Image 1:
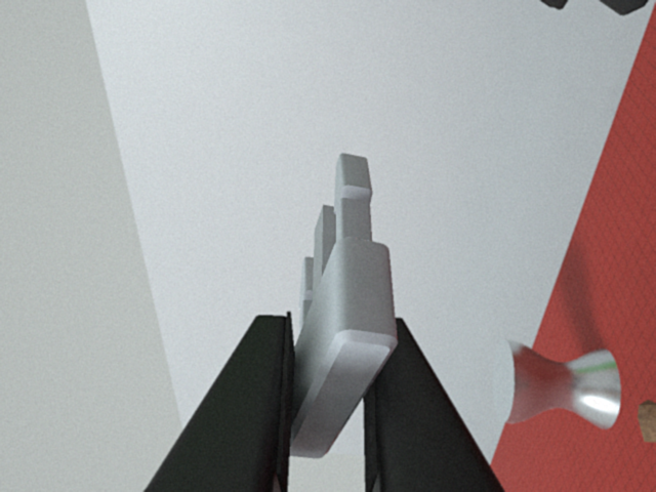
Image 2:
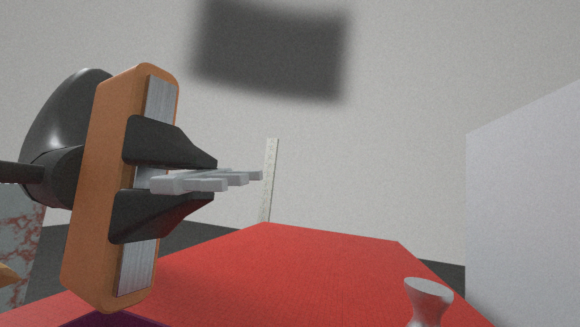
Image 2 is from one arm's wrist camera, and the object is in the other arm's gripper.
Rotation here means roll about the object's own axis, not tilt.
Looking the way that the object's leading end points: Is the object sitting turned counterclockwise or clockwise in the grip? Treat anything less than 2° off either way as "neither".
Clockwise

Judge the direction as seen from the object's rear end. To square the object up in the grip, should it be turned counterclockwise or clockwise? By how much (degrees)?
14° counterclockwise

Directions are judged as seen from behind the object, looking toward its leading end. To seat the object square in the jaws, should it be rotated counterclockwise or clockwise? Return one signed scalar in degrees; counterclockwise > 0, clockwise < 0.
14

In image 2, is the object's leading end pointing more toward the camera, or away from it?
Toward
